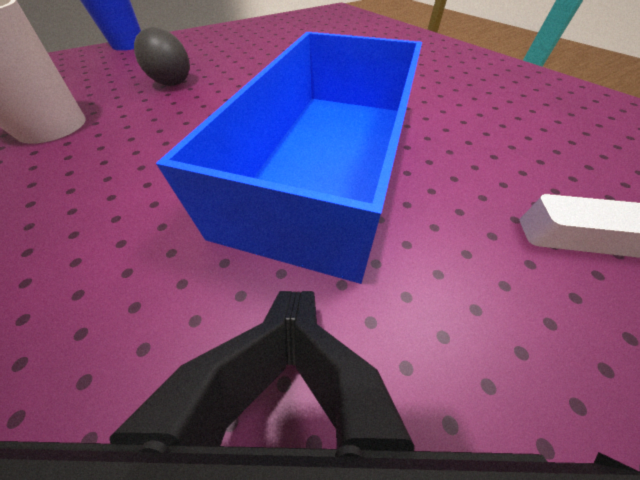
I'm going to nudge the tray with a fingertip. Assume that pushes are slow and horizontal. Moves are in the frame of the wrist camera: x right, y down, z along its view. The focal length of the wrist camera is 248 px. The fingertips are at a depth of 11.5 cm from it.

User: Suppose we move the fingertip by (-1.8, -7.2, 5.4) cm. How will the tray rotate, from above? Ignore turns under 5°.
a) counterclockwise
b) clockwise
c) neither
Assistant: b
